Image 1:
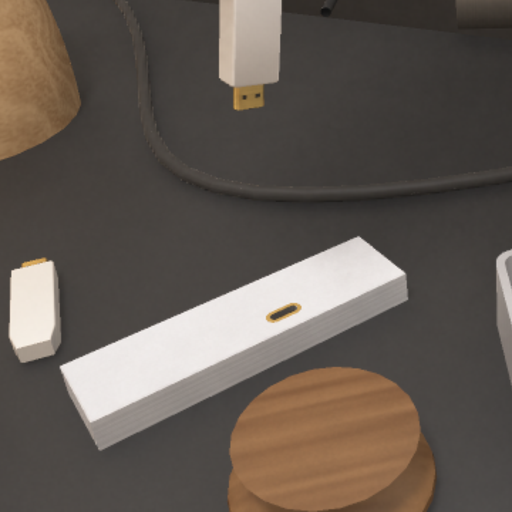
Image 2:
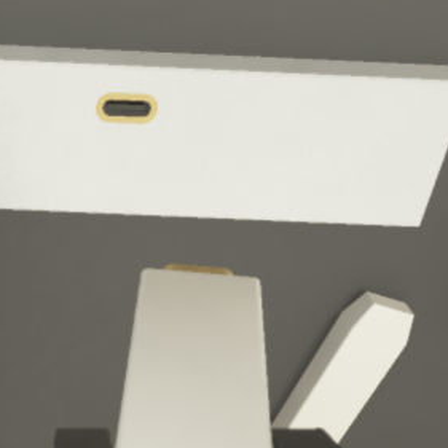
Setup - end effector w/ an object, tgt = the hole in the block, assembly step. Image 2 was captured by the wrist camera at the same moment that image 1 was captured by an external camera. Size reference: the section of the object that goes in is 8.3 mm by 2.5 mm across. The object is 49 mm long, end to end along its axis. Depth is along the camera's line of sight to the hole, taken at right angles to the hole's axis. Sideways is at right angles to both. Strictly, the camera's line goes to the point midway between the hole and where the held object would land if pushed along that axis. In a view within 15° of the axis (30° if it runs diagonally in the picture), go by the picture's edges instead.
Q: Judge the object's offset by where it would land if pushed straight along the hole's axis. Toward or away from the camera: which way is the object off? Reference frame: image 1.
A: Toward the camera

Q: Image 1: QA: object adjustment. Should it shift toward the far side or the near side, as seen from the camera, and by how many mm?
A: Far side, 0.7 mm

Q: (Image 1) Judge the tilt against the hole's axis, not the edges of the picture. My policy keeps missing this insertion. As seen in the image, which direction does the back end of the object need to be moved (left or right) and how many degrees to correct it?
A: Left, 10 degrees

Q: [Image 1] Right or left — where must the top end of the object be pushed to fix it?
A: It must be pushed to the left.

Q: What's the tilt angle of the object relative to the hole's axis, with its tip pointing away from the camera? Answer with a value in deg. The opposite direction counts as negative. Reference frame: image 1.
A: -5

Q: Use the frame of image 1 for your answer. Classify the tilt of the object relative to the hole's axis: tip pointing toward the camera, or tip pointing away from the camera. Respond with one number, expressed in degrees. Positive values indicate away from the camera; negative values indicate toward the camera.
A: -5
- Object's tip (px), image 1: (248, 107)
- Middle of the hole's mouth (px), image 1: (283, 312)
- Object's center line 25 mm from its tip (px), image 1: (250, 9)
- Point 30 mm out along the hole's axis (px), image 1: (268, 225)
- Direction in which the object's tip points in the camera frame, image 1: [-0.09, 0.92, 0.38]
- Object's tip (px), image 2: (197, 274)
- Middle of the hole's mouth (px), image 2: (126, 108)
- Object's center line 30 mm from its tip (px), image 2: (191, 412)
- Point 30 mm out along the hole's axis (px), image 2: (151, 170)
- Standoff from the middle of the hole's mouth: 66.1 mm
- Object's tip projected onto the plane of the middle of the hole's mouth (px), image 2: (129, 105)
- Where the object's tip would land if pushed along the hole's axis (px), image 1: (283, 314)

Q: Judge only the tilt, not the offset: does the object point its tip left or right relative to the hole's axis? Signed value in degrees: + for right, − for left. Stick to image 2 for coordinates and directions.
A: 10

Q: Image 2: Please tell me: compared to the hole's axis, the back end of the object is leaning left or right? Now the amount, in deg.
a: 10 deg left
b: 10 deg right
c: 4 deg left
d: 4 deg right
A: a

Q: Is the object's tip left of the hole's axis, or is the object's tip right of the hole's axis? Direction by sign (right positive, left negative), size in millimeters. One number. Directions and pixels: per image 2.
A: 0.6
